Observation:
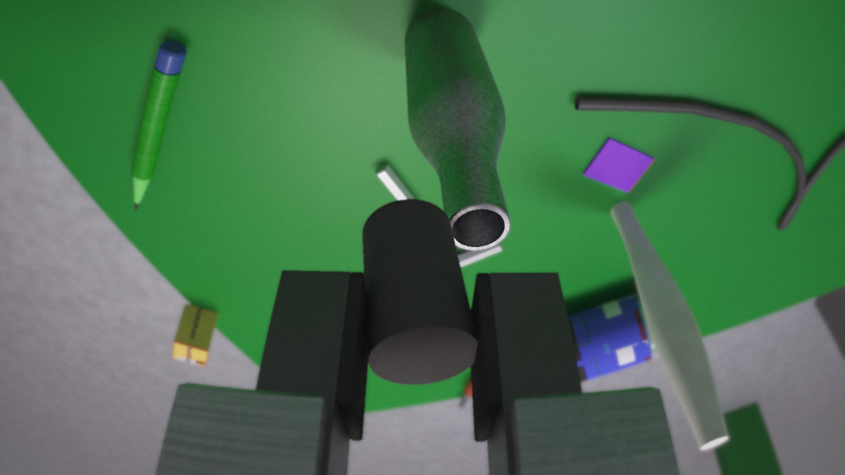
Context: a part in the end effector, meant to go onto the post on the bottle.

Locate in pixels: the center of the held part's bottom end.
(406, 232)

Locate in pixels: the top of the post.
(478, 228)

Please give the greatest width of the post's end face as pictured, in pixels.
65

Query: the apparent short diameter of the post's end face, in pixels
45

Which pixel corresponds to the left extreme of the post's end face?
(446, 232)

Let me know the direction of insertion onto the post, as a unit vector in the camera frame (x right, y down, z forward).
[-0.04, -0.70, 0.71]

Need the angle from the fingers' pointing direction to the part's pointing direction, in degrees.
7

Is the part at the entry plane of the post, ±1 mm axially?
yes

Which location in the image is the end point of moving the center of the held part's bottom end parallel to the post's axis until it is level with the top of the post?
(406, 229)

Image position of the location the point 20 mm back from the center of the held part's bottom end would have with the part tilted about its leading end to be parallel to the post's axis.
(409, 308)

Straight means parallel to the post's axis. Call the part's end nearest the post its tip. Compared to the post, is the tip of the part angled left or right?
Left.

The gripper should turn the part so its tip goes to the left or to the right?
So the tip goes to the right.

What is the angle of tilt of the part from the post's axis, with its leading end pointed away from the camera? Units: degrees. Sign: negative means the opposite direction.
1

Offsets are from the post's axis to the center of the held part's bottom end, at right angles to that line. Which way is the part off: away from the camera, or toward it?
toward

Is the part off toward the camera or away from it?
toward
